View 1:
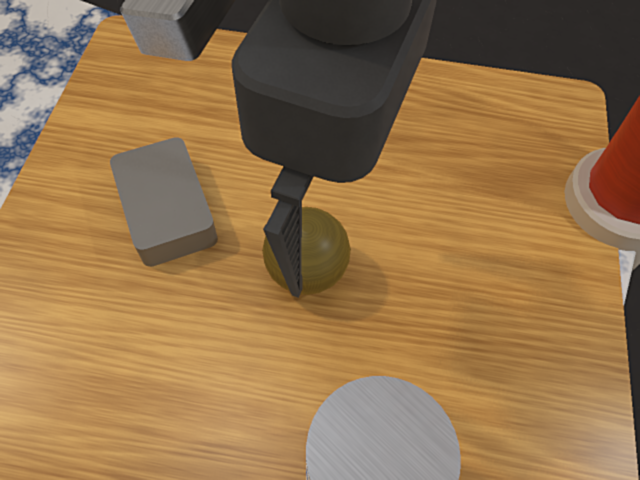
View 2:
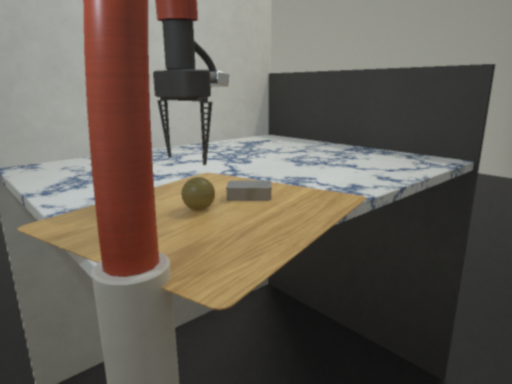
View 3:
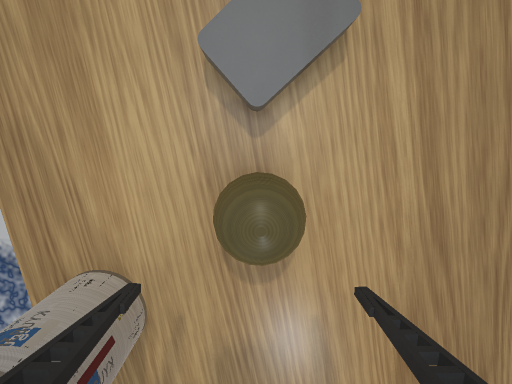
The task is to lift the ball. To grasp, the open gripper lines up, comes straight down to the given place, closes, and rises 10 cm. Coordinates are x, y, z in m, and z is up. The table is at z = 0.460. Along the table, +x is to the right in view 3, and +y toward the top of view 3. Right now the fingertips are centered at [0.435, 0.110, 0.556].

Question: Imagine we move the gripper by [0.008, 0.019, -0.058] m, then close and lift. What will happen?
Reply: It's held firmly, and lifts cleanly.
